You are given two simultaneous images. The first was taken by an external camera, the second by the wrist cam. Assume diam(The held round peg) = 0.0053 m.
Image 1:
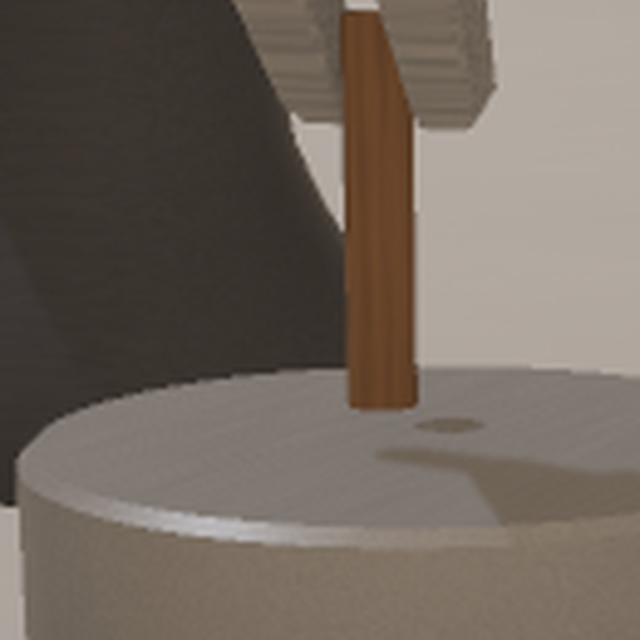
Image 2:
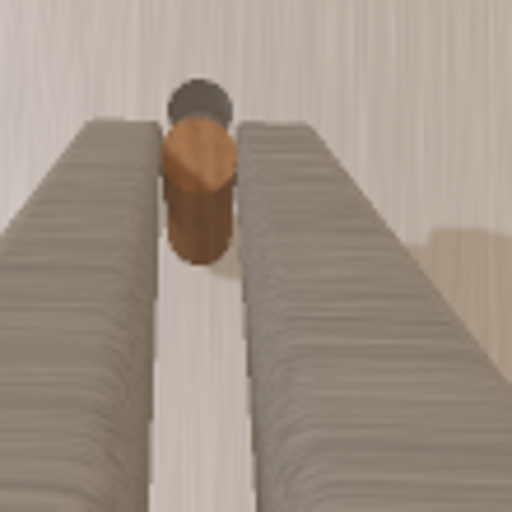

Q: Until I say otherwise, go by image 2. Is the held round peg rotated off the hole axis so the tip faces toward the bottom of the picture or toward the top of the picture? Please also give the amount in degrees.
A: 0 degrees
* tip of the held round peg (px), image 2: [199, 233]
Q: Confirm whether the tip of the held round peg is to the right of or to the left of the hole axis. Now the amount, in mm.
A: 0.7 mm left
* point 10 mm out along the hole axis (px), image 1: [449, 301]
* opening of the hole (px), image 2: [200, 111]
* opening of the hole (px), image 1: [451, 425]
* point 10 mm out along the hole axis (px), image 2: [199, 82]
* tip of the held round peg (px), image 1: [383, 404]
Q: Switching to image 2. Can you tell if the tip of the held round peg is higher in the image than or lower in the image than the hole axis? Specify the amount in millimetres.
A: 11.0 mm lower
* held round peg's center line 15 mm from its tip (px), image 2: [198, 196]
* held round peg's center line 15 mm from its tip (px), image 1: [379, 207]
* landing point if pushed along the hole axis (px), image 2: [199, 241]
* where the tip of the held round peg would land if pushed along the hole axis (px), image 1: [383, 451]
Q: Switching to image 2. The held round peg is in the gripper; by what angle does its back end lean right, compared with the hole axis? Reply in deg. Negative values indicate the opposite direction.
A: 0
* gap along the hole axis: 3.7 mm
